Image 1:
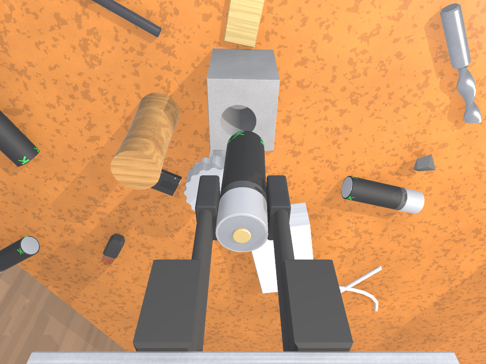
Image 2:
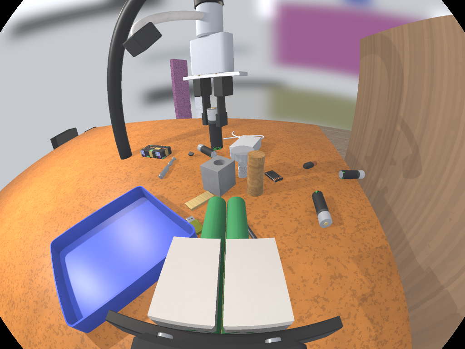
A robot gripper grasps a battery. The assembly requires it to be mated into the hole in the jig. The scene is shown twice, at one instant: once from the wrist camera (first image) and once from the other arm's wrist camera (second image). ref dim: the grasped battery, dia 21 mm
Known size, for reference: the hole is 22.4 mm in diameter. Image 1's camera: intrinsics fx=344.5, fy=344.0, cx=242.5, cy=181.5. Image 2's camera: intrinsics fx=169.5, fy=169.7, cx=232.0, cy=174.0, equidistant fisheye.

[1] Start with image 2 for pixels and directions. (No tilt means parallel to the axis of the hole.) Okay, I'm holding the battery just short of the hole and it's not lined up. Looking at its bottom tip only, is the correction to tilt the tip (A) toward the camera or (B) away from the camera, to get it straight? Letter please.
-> A

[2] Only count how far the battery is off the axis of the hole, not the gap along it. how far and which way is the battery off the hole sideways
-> 2.6 mm left

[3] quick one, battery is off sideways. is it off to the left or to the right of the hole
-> to the left

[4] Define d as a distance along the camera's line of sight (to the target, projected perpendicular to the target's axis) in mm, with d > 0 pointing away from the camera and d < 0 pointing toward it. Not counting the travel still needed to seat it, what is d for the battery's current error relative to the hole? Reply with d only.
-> 3.6

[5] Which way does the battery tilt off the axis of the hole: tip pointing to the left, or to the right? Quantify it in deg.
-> right, 1°
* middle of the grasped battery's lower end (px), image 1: (245, 147)
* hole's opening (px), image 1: (238, 121)
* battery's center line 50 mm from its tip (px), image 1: (243, 202)
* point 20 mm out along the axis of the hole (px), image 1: (238, 138)
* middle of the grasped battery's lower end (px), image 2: (217, 147)
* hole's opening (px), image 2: (219, 162)
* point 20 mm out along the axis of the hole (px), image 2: (218, 152)
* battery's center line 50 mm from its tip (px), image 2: (214, 120)
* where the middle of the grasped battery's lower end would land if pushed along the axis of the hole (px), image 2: (218, 161)
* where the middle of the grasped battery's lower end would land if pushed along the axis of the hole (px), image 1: (245, 122)

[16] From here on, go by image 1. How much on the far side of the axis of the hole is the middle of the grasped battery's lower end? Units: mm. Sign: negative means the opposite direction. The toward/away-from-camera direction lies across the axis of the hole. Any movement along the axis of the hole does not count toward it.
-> 0.9
